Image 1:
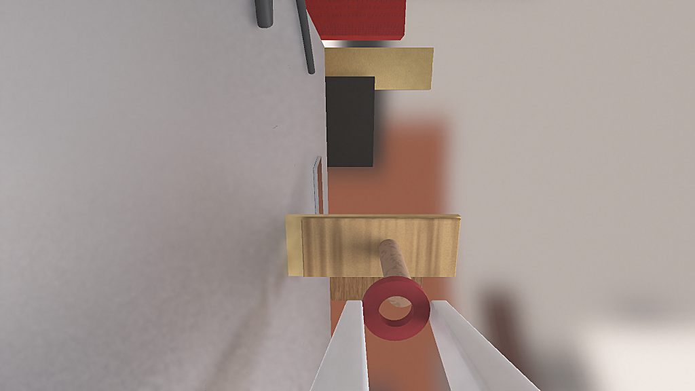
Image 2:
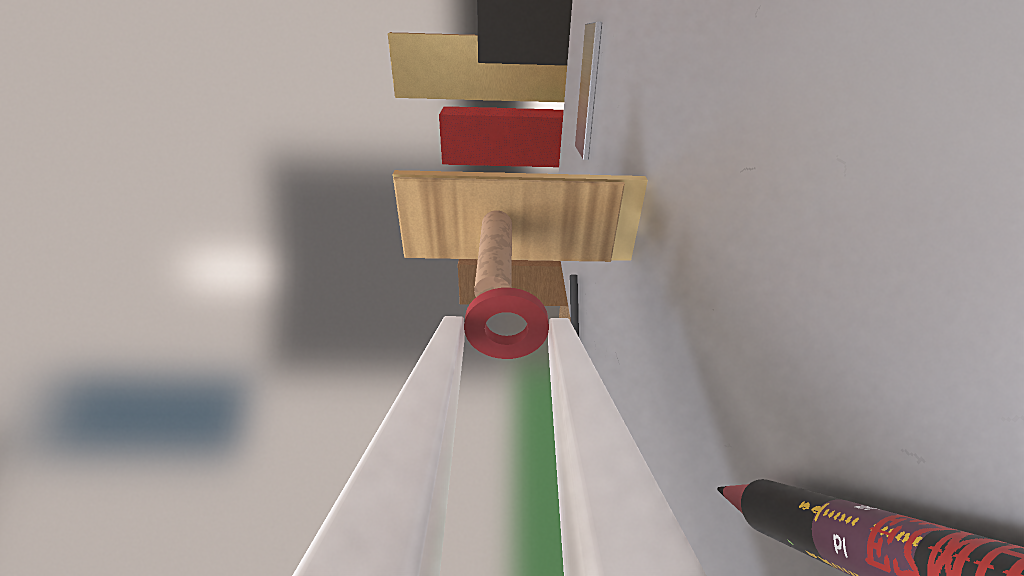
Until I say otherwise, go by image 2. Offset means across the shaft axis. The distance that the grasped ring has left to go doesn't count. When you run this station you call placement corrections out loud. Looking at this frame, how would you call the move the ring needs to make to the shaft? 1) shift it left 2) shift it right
1

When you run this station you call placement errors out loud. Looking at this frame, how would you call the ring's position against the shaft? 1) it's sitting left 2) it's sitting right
2

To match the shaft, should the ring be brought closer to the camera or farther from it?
Closer
